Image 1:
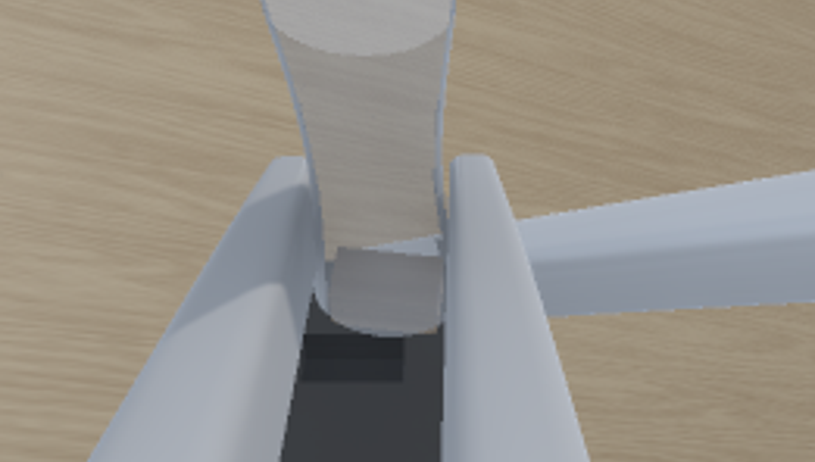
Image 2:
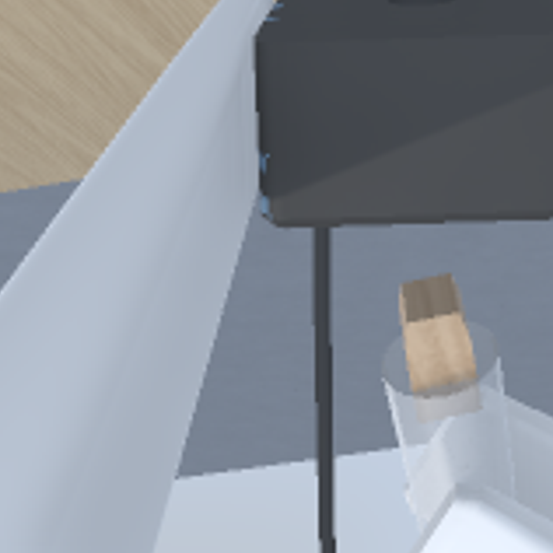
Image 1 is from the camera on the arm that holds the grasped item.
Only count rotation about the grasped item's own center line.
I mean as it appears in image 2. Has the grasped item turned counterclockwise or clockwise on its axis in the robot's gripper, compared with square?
Counterclockwise

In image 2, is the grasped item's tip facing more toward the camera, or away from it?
Toward

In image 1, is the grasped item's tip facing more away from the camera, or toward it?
Away
